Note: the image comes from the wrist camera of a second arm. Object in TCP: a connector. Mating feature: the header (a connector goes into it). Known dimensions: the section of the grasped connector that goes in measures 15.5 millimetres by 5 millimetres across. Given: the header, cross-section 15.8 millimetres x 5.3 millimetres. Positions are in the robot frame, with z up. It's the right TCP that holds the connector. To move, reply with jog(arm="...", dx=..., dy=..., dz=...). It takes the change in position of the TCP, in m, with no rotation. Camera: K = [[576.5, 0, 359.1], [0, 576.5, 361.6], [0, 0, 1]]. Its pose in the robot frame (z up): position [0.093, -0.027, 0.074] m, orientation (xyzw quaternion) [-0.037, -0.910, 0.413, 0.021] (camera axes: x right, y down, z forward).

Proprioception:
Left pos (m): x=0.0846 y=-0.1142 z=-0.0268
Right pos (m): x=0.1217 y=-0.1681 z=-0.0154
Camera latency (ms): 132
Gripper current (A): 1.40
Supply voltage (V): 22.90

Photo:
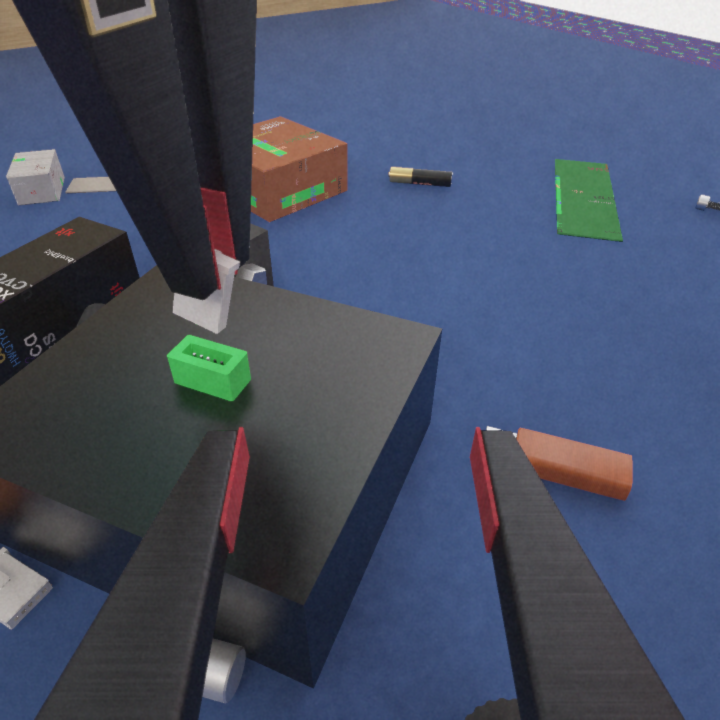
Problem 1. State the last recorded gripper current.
1.40 A

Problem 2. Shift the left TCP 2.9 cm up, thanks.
jog(arm="left", dx=0.0000, dy=0.0000, dz=0.0290)
